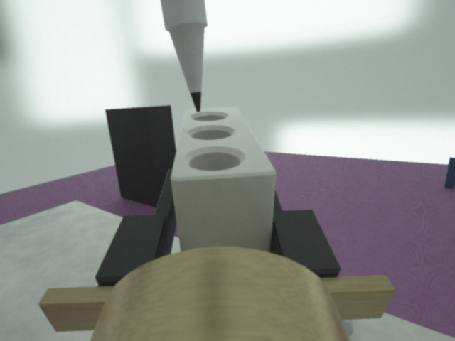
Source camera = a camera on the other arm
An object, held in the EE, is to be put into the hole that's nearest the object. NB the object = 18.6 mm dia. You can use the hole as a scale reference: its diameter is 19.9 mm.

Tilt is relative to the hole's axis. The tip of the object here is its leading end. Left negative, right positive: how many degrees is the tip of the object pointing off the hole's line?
4°
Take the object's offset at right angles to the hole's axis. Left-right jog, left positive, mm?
-5.5 mm
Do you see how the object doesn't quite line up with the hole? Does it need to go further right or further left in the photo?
It needs to go further right.
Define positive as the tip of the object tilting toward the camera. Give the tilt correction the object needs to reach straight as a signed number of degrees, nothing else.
-8
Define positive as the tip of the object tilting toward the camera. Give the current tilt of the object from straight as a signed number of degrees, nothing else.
8
